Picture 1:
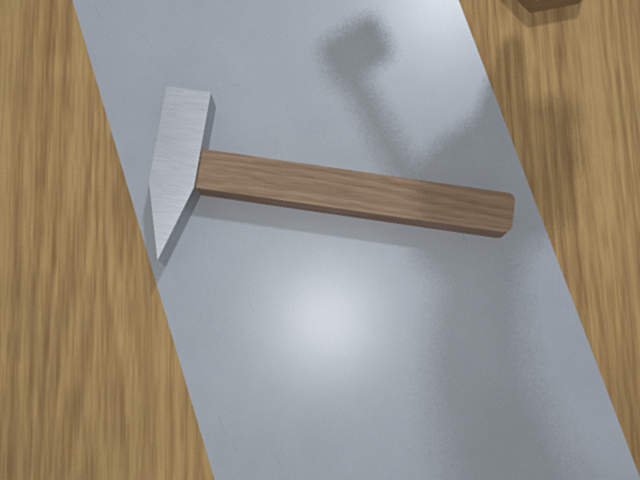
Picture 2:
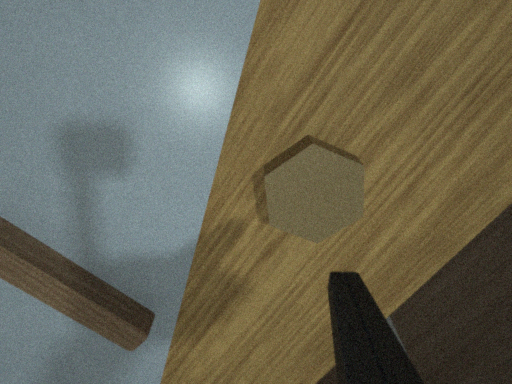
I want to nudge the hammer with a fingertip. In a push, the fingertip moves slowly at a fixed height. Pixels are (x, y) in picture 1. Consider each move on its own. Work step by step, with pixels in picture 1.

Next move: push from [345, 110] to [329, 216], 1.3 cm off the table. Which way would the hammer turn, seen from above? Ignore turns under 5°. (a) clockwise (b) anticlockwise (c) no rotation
Center of mass: [198, 165]
Looking along the push, its line passes 9.1 cm left of the center of mass.
Pushing on the left turns it clockwise.
Answer: a

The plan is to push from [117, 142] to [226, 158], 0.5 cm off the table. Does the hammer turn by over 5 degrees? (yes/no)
Center of mass: [198, 165]
Looking along the push, its line passes 1.0 cm left of the center of mass.
Pushing on the left turns it clockwise.
Answer: yes

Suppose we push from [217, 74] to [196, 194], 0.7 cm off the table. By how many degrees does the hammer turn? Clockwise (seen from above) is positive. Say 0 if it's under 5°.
Center of mass: [198, 165]
The line of the push goes through the center of mass.
That leaves almost no lever to turn it.
Answer: 0

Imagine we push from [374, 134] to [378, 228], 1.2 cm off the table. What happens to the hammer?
Center of mass: [198, 165]
Looking along the push, its line passes 11.8 cm left of the center of mass.
Pushing on the left turns it clockwise.
Answer: It slides, and turns clockwise by about 15° (seen from above).

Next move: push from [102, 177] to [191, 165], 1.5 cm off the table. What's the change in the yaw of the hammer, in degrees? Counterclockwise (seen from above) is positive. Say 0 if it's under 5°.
Center of mass: [198, 165]
The line of the push goes through the center of mass.
That leaves almost no lever to turn it.
Answer: 0

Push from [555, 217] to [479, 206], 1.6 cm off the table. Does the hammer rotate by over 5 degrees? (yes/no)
Center of mass: [198, 165]
Looking along the push, its line passes 0.1 cm left of the center of mass.
That leaves almost no lever to turn it.
Answer: no
